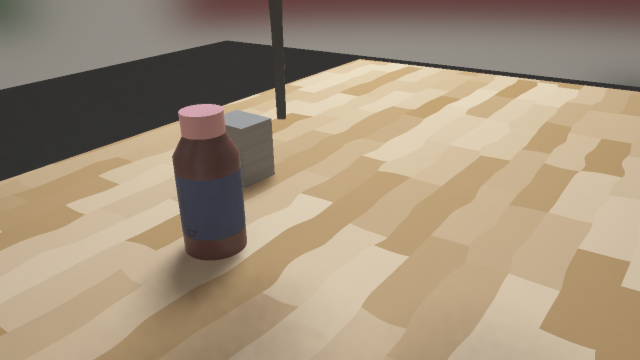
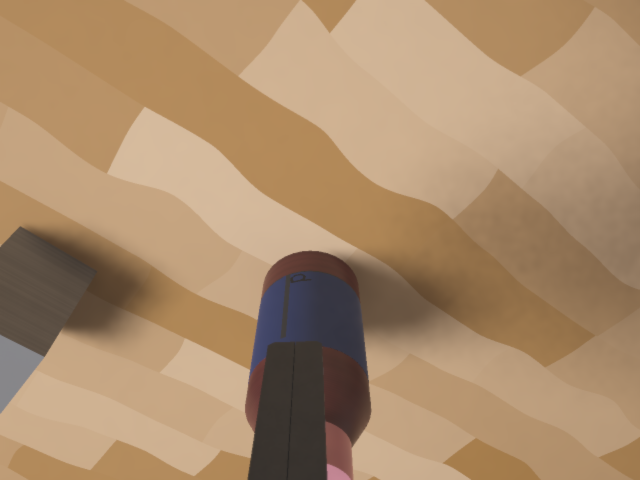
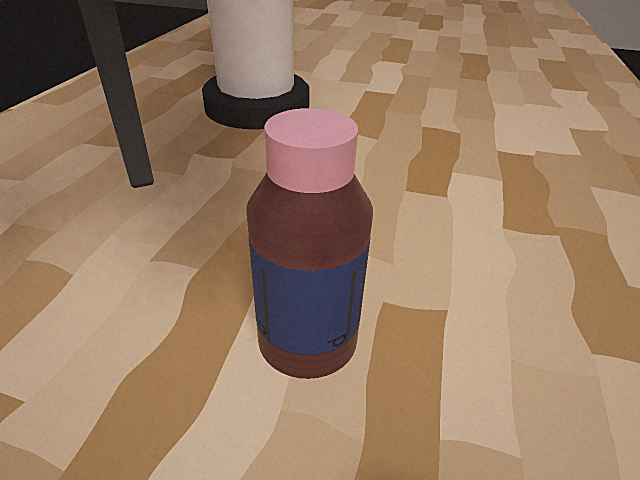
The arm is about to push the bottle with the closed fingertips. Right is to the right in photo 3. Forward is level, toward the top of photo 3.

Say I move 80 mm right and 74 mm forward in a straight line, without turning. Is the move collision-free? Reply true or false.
false
